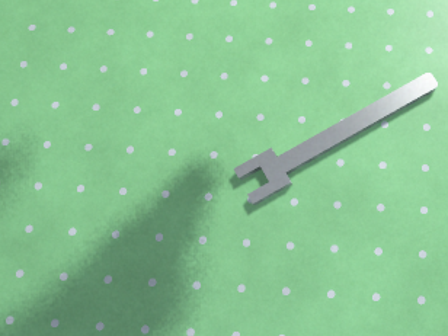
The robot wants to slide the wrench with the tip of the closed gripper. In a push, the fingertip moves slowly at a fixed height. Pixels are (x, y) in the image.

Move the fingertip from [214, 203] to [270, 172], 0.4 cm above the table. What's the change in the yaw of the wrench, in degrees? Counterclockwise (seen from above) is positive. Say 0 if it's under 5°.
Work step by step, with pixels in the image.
In the image, it goes mostly right.
The center of mass is at [332, 137].
The push's line passes through the center of mass.
Pushing right, through the center of mass, slides it with almost no turn.
Answer: 0
